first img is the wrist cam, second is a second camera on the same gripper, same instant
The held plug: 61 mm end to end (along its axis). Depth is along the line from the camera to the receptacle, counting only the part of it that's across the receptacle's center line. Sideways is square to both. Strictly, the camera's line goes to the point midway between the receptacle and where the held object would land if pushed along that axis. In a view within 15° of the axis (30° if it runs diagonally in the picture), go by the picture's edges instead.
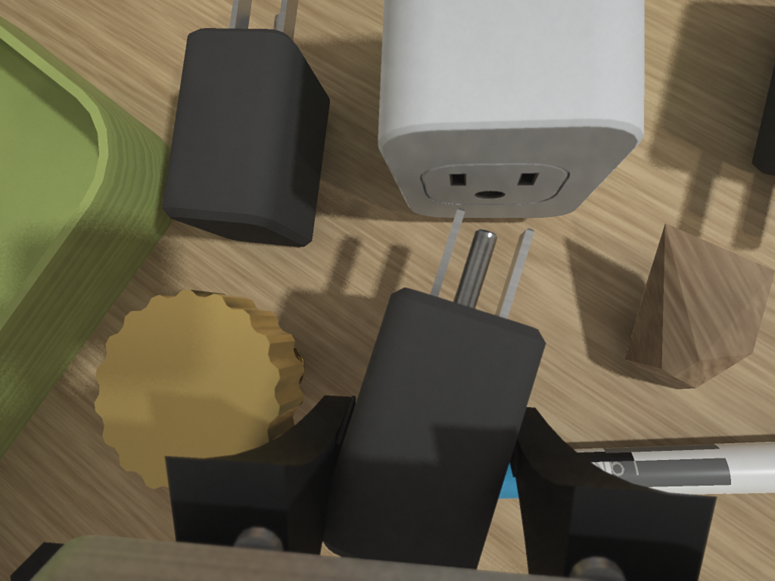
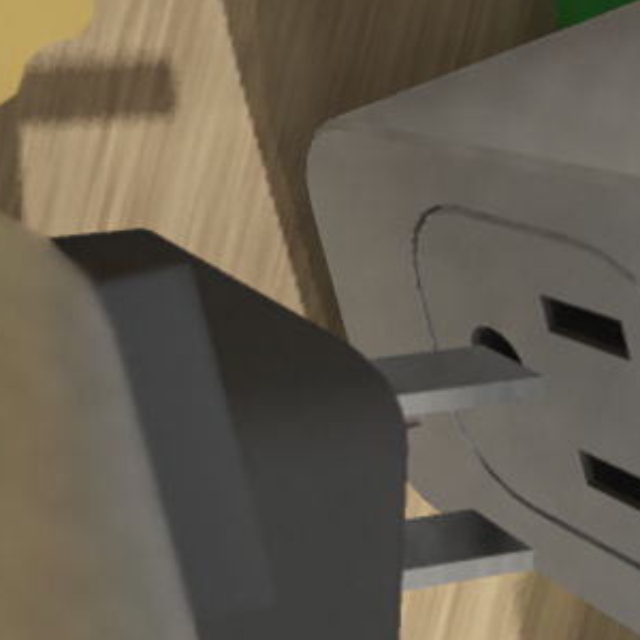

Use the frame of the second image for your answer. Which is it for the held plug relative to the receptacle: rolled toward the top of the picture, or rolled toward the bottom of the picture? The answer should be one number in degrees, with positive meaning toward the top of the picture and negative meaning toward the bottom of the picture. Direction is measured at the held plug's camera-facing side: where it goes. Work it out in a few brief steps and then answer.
Across its tip, its midline runs from (458, 514) to (467, 335)
Matched to the receptacle, that would run from (463, 517) to (462, 333)
So it's rolled about 4° toward the bottom of the picture
Answer: -4

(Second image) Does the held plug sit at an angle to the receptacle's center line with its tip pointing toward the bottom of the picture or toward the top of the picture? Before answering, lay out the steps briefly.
Tip at (462, 426)
10 mm back along its center line: (342, 442)
If it were straight, that would be at (346, 476)
The difference has a component of 32.3 px toward the top of the picture
At about 14.74 px/mm, that's 32.3 / 14.74 = 2.2 mm
Its rear end leans asin(2.2 / 10) = 13° that way, so its tip points toward the bottom of the picture
Answer: down

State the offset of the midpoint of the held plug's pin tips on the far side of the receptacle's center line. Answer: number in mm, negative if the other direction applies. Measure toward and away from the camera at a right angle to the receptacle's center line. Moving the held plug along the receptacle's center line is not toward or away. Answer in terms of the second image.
-0.1

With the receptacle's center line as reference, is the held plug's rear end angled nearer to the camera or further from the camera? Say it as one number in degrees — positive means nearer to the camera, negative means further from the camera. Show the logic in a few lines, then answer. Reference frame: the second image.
If it were straight, the held plug would be seen about 63° from end-on
It's seen about 55° from end-on
Its rear end leans 63 - 55 = 8° nearer to the camera, so its tip points further from the camera
Answer: 8
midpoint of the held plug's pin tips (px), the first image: (490, 226)
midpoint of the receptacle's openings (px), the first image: (491, 187)
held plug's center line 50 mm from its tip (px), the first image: (412, 473)
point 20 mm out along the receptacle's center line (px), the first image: (488, 288)
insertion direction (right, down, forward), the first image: [0.04, -1.00, 0.07]
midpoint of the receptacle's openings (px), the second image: (551, 385)
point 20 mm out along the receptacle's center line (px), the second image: (320, 485)
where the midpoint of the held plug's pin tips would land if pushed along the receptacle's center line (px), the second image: (553, 386)
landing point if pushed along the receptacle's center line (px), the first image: (491, 187)

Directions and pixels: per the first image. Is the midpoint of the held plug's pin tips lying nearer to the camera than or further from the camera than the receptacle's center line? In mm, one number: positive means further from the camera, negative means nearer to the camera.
-0.1
